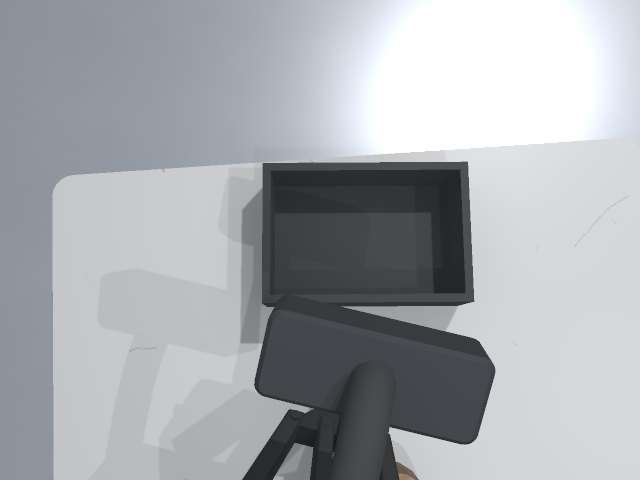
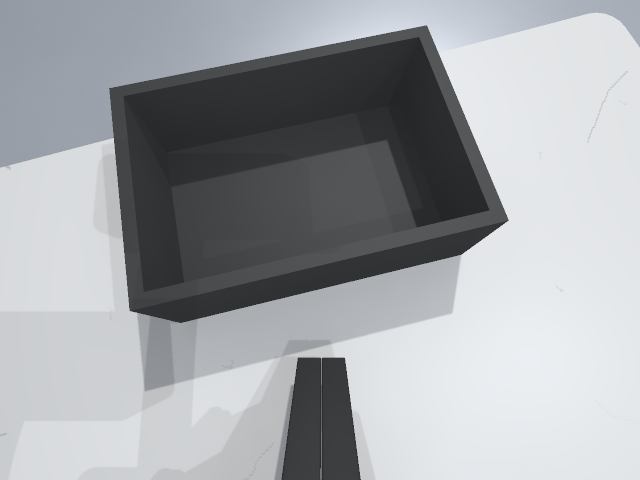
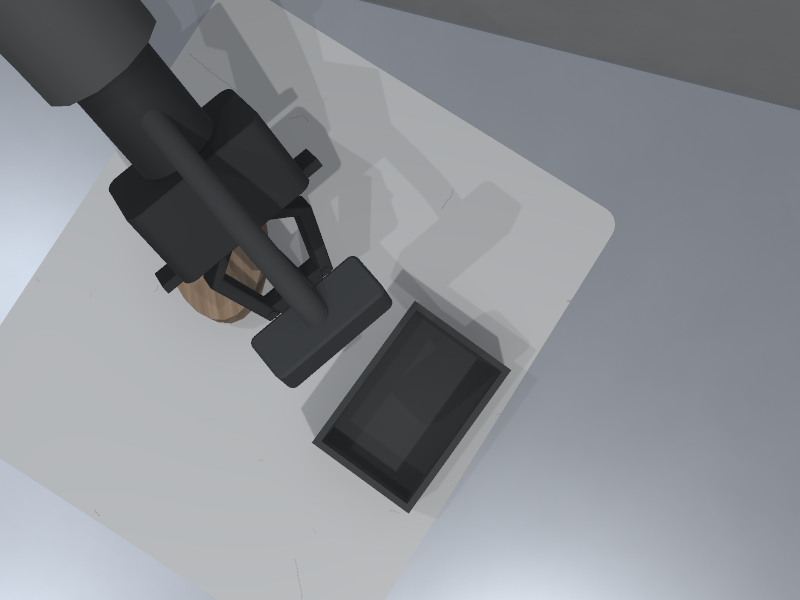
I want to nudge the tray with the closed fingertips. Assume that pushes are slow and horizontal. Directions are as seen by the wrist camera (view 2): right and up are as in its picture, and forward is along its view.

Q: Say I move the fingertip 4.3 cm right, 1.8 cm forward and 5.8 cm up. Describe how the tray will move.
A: It slides, and turns counterclockwise by about 25° (seen from above).
